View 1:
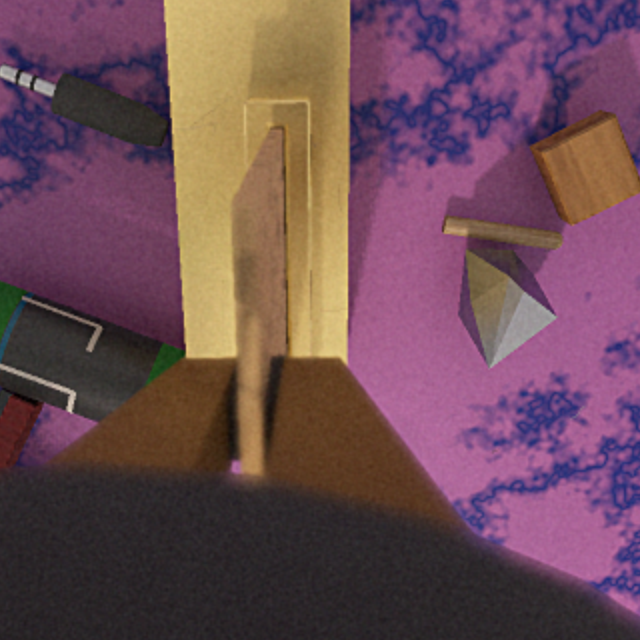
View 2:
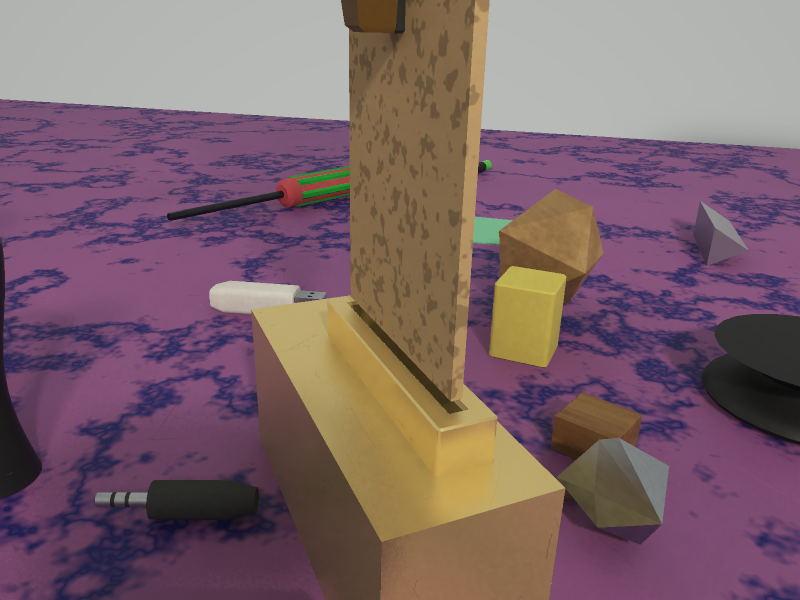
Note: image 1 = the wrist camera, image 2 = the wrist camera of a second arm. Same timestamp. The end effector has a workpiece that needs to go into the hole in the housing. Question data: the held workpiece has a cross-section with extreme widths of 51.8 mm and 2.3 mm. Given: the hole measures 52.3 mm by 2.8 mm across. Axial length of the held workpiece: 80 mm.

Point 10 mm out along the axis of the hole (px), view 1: [278, 283]
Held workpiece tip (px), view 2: [397, 340]
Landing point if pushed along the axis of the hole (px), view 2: [397, 347]
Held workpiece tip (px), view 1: [279, 272]
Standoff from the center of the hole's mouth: 1.6 mm
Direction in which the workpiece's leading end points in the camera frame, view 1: [0.03, -0.36, 0.93]
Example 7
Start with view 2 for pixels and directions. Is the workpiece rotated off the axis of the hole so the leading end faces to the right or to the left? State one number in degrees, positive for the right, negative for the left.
0.0
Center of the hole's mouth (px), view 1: [279, 270]
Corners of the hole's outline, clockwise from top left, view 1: [269, 127], [284, 126], [289, 397], [275, 397]
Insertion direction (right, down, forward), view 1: [0.03, -0.36, 0.93]
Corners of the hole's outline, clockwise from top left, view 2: [349, 302], [360, 301], [463, 408], [450, 411]
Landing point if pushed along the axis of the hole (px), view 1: [279, 270]
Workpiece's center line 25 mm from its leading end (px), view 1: [273, 309]
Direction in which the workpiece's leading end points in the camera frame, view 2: [-0.02, 0.92, 0.39]
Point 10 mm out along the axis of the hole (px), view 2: [398, 303]
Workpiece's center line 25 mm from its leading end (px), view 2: [400, 224]
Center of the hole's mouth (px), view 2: [397, 347]
